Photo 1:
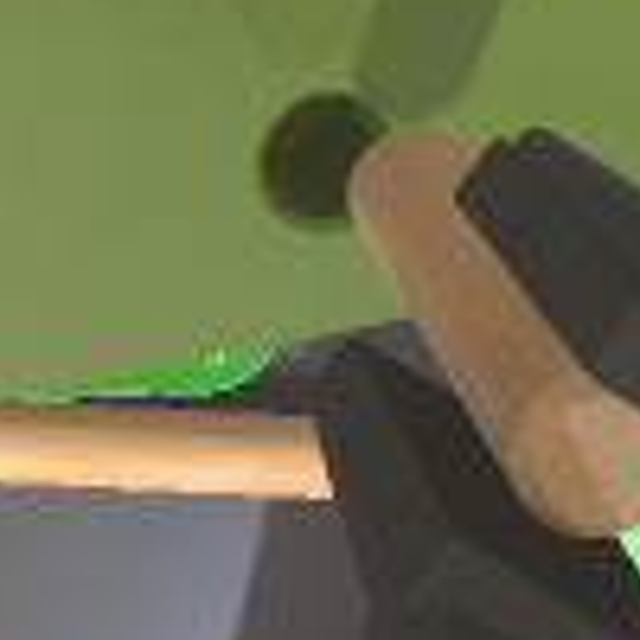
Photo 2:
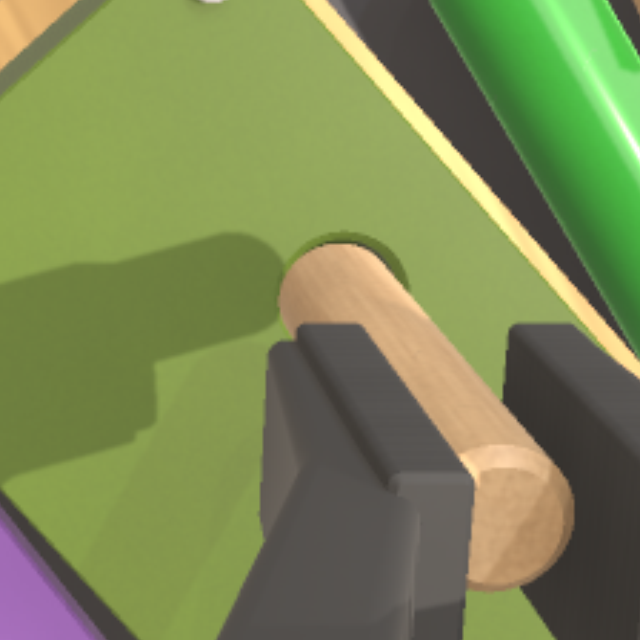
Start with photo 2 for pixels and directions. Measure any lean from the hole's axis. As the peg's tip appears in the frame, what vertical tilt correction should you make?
Tip tilted down
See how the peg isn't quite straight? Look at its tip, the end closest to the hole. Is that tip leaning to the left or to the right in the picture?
Left
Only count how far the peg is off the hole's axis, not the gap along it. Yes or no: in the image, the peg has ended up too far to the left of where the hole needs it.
Yes
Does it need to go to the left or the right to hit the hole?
right
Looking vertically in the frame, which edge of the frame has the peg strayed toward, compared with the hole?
The top edge
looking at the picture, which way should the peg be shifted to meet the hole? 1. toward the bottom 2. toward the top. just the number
1
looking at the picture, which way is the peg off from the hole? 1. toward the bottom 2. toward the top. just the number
2
